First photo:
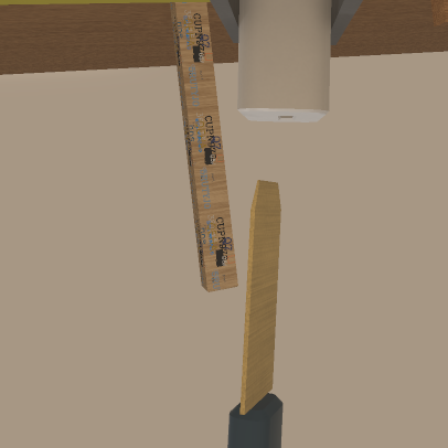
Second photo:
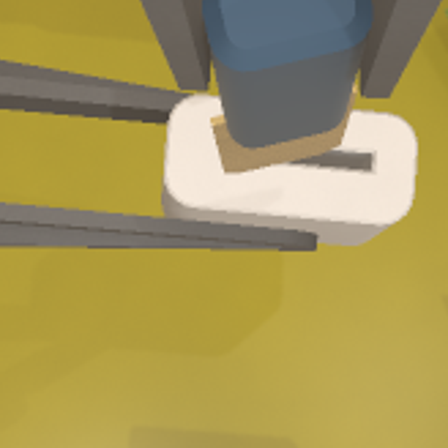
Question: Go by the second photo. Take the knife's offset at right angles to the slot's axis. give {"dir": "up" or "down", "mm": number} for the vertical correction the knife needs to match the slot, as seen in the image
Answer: {"dir": "up", "mm": 4.3}
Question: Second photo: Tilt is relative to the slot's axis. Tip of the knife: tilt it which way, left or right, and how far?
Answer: 5° to the left
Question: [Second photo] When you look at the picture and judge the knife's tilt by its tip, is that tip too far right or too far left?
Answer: The tip is too far right.
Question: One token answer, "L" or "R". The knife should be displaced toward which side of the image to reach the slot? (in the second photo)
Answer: R
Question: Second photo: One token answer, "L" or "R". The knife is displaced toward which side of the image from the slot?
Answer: L
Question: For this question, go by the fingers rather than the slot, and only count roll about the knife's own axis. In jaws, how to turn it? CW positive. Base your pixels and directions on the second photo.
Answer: +16°
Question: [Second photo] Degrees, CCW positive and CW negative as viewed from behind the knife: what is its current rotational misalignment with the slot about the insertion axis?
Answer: 18°
